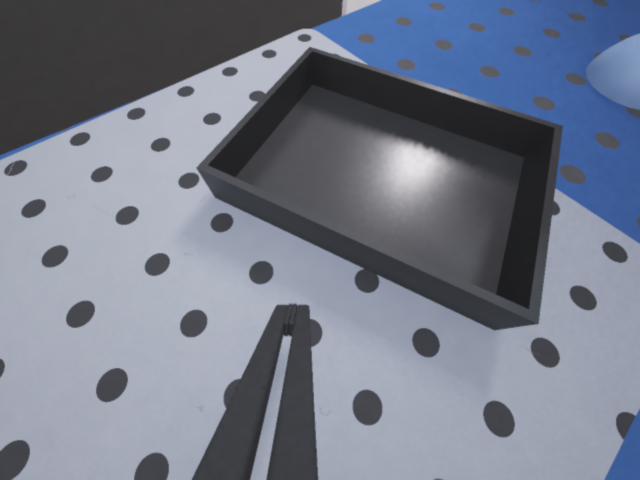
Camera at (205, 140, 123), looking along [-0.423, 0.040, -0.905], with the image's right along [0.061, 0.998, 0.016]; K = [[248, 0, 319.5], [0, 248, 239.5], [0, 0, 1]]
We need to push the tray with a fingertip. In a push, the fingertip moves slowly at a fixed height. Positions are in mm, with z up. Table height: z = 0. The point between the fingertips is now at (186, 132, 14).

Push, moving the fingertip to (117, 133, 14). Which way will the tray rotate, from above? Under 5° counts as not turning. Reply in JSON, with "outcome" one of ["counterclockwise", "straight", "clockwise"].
{"outcome": "clockwise"}

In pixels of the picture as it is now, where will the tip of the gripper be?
(294, 180)

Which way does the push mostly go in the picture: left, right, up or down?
up

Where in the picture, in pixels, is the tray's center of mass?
(382, 169)
